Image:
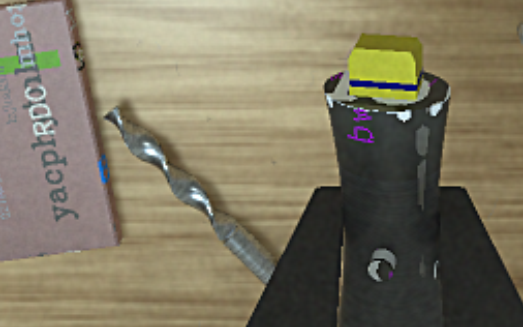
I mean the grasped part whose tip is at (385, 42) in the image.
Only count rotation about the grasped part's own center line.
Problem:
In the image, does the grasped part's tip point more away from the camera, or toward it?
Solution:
toward

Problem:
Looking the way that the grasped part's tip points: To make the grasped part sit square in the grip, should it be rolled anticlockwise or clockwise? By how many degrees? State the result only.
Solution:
clockwise, 11 deg

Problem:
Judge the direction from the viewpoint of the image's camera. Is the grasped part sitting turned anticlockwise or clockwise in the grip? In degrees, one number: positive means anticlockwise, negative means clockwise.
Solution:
-11
